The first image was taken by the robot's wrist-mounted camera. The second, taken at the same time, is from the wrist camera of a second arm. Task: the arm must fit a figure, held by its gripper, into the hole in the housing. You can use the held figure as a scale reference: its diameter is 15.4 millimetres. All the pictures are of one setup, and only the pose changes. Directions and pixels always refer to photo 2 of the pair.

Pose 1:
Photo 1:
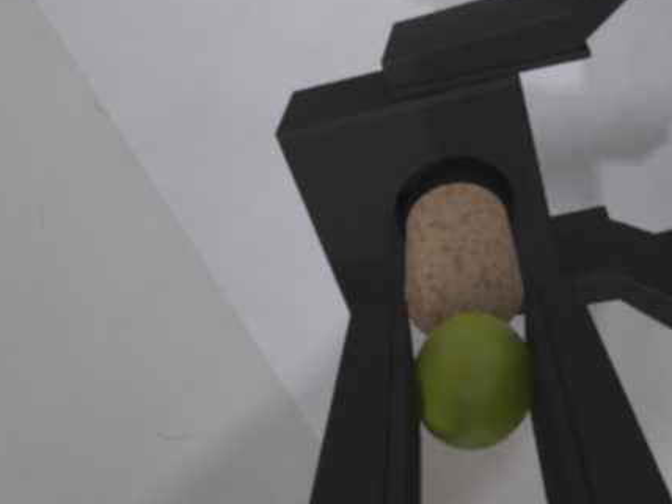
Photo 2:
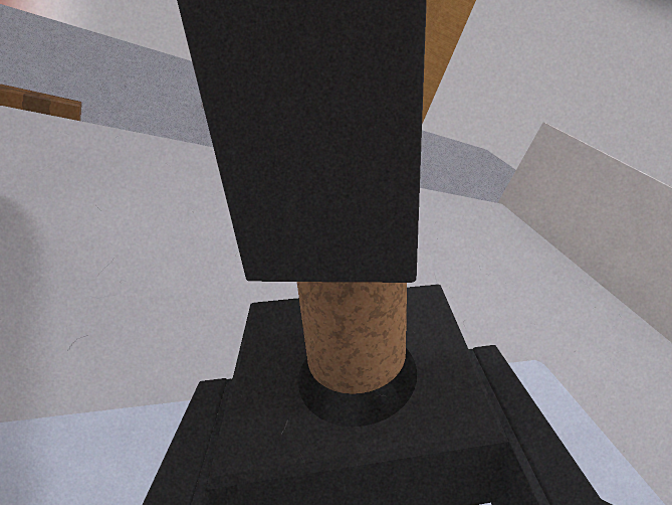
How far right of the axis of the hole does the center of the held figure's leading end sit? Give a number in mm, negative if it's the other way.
0.0
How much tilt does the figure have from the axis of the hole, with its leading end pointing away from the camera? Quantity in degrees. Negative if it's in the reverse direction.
0
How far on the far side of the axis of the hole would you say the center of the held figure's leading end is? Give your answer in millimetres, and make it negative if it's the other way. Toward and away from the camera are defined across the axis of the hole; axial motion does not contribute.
0.0
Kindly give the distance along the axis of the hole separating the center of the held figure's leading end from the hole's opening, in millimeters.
3.9 mm

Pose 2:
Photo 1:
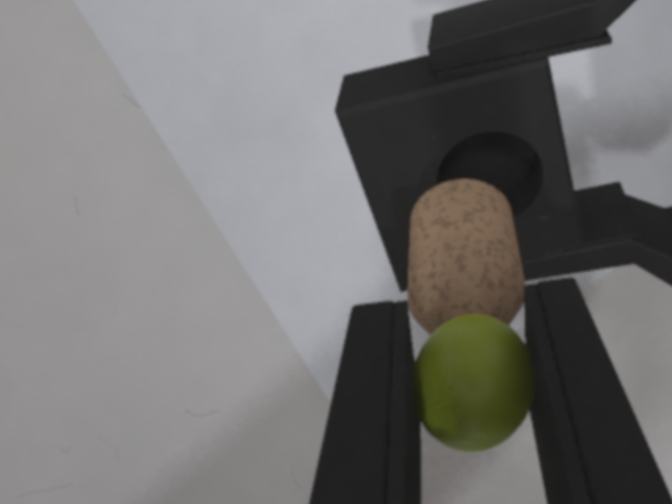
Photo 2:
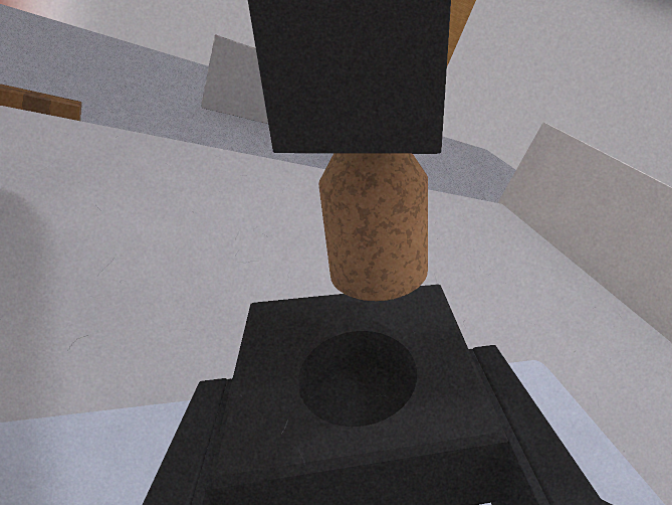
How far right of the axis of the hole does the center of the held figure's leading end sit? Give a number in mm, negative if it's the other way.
+4.0
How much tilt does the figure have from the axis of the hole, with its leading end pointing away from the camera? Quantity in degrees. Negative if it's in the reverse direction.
-2
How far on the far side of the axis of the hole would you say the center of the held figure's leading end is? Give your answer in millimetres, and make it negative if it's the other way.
+5.7
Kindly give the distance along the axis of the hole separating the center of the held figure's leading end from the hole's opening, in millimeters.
15.6 mm
